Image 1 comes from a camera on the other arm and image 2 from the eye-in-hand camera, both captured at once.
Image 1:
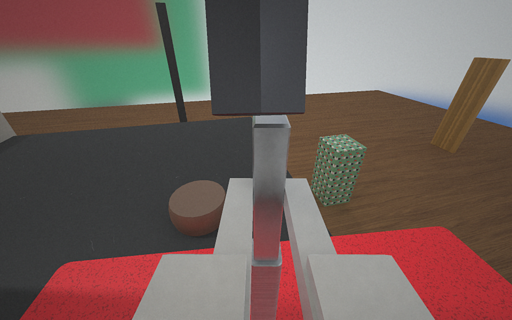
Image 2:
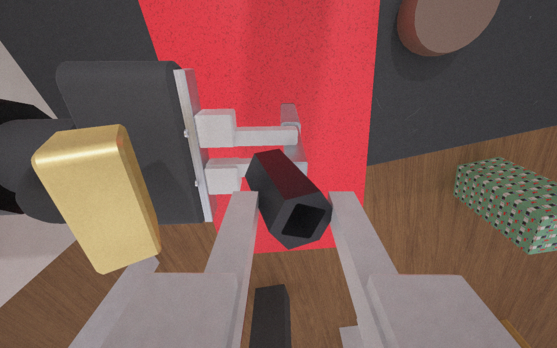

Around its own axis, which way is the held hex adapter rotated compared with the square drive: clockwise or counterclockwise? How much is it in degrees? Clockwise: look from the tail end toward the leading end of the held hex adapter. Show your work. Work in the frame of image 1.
Across its leading end, its midline runs from (221, 116) to (301, 113)
Matched to the square drive, that would run from (212, 115) to (301, 114)
So it's rolled about 26° clockwise
Answer: 26° clockwise
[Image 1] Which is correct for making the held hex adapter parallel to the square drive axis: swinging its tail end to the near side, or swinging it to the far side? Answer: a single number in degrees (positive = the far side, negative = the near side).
-19
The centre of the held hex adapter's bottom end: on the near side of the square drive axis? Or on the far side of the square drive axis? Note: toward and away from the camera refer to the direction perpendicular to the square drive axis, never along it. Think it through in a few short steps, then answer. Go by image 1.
Image 1: leading end at (257, 115), square drive at (270, 118)
Image 2: leading end at (268, 170), square drive at (295, 173)
Let g be the gap along the axis, d the offset away from image 1's camera, and s the offset to the right in image 1
s ≈ -4.1 mm
In image 1 it looks 0.7 mm out along the axis: 0.94 g + 0.33 d + 0.01 s = 0.7
In image 2 it looks -13.7 mm across the axis (right is positive): 0.98 d - 0.19 s = -13.7
Solving: g = 6.0 mm, d = -14.8 mm
Answer: near side
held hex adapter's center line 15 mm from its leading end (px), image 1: (256, 54)
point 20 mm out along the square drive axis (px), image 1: (273, 52)
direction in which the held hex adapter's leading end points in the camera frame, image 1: [0.02, 0.98, 0.21]
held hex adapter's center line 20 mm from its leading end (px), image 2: (281, 189)
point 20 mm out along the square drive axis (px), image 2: (298, 193)
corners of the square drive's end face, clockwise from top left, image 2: (286, 164), (306, 164), (305, 181), (285, 181)
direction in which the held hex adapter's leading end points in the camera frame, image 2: [-0.32, -0.43, 0.84]
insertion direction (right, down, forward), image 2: [0.01, -0.47, 0.88]
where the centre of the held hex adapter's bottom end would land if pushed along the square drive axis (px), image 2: (269, 165)
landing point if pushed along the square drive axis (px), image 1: (257, 135)
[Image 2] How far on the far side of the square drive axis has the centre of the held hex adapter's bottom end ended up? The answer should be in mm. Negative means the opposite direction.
-5.0
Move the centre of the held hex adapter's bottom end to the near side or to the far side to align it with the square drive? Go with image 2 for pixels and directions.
far side
